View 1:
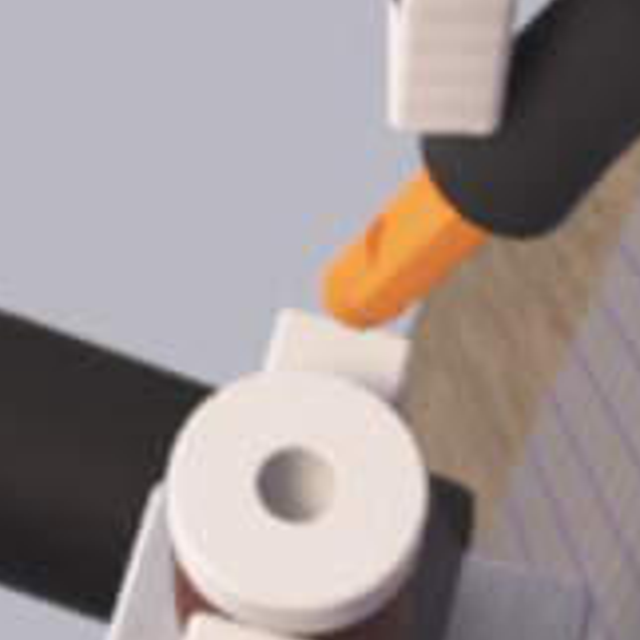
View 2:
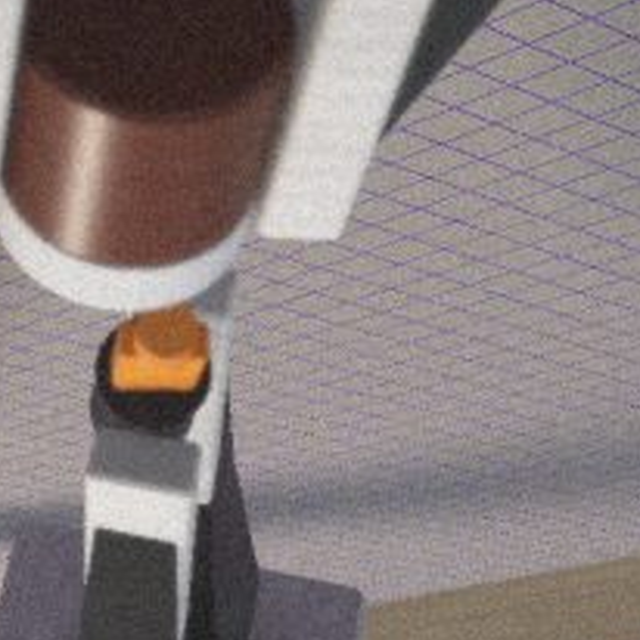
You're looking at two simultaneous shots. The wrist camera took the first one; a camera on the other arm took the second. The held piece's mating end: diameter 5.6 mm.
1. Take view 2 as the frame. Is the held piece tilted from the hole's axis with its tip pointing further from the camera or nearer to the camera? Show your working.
Tip at (167, 329)
30 mm back along its center line: (149, 383)
If it were straight, that would be at (129, 490)
The difference has a component of 97.5 px further from the camera
At about 8.56 px/mm, that's 97.5 / 8.56 = 11.4 mm
Its back end leans asin(11.4 / 30) = 22° that way, so its tip points nearer to the camera
Final answer: Nearer
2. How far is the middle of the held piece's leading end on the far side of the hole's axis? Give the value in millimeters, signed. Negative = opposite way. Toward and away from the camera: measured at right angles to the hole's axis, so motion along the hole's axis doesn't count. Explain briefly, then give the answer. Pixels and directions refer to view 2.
View 2: tip at (167, 329), hole at (118, 209)
View 1: tip at (353, 296), hole at (298, 483)
Let g be the gap along the axis, d the offset away from view 2's camera, and s the offset to the right in view 2
s ≈ 6.0 mm
In view 2 it looks 9.7 mm out along the axis: 0.59 g - 0.8 d + 0.02 s = 9.7
In view 1 it looks 3.2 mm across the axis (right is positive): 1.0 d - 0.01 s = 3.2
Solving: g = 20.7 mm, d = 3.3 mm
Final answer: 3.3
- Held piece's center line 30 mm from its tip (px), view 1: (558, 104)
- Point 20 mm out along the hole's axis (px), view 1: (304, 373)
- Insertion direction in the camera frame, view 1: [0.02, 0.51, 0.86]
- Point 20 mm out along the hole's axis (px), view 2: (93, 342)
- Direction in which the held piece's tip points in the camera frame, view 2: [-0.11, -0.25, -0.96]
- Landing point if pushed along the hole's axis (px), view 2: (199, 192)
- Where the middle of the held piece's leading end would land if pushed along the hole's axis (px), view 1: (343, 414)
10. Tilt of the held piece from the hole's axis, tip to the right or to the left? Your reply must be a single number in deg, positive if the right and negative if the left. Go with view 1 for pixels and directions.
-22
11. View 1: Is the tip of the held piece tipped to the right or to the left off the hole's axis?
Left
